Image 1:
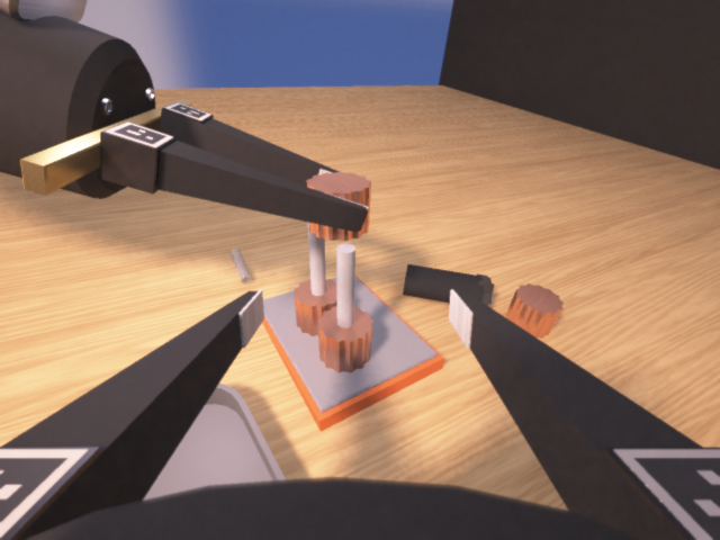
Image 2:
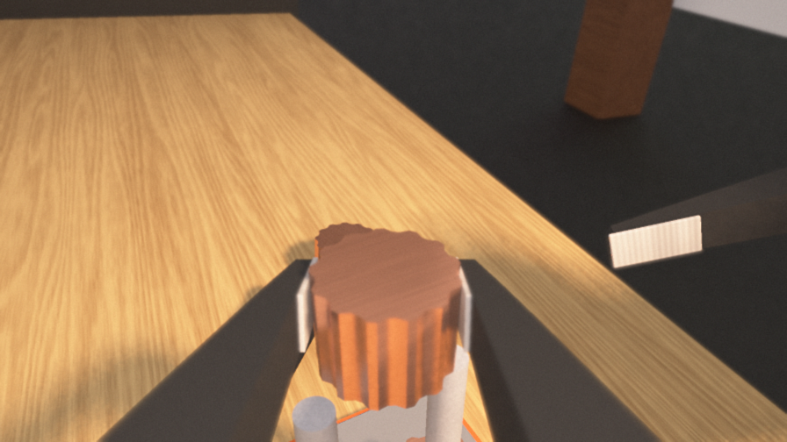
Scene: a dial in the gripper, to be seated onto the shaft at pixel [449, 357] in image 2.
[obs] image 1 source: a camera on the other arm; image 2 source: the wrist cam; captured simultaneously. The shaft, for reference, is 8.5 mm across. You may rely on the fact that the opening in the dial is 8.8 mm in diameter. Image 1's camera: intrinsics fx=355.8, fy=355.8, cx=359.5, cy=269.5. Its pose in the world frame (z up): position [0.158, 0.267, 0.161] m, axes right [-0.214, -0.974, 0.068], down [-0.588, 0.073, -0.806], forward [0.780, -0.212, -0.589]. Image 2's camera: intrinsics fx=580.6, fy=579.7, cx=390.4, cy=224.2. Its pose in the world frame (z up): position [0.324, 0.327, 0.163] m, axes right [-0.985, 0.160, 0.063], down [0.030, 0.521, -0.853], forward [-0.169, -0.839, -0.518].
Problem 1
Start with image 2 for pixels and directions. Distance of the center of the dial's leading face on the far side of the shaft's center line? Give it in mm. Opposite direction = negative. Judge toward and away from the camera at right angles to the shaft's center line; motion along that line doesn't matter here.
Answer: -3.9
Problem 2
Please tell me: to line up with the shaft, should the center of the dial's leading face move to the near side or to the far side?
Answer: Far side
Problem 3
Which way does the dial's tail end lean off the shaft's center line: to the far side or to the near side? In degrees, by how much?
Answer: 0 degrees
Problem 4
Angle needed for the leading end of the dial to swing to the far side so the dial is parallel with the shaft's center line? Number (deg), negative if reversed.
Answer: 0
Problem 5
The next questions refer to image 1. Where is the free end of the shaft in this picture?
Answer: (346, 248)
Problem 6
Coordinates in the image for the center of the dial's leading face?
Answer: (339, 227)
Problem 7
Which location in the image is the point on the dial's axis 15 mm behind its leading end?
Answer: (339, 197)
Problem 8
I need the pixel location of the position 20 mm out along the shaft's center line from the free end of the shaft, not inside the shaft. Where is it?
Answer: (346, 206)
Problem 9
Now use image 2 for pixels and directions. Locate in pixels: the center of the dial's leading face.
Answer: (386, 354)
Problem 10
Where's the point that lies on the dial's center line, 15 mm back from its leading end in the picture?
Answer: (385, 299)
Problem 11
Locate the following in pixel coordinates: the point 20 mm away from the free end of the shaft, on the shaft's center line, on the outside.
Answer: (454, 285)
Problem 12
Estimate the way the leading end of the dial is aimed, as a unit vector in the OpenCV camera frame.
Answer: [0.00, 0.84, 0.55]
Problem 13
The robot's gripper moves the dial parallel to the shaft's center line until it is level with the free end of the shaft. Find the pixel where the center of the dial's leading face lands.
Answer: (386, 367)
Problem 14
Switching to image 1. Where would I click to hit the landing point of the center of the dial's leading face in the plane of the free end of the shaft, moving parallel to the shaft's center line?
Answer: (339, 234)
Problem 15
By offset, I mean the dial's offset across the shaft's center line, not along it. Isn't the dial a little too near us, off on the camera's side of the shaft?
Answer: No
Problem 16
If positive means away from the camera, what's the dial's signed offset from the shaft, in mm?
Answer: +13.5 mm
